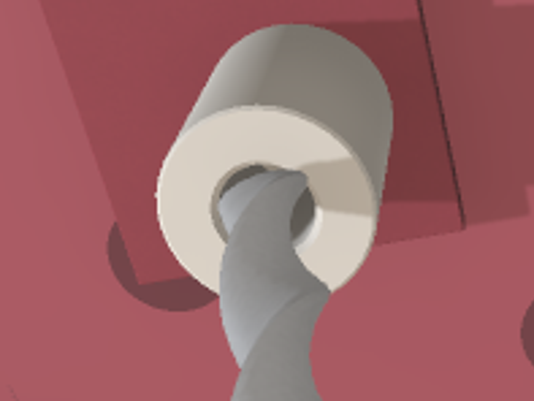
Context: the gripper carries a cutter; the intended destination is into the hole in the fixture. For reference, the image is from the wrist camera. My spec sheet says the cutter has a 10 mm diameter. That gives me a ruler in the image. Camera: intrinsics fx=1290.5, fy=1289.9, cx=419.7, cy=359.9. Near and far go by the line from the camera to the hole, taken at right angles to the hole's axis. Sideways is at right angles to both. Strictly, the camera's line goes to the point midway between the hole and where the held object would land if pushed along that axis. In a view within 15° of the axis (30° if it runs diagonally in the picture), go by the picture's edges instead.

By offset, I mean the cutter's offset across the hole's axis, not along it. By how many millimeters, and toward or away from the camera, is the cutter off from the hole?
3.0 mm toward the camera.

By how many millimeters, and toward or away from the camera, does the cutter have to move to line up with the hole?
3.0 mm away from the camera.

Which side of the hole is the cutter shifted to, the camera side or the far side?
The camera side, 3.0 mm.

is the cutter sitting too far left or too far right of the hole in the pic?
too far left

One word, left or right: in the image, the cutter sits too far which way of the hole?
left

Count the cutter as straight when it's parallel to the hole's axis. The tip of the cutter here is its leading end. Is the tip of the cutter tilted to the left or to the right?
The tip is tilted to the left.
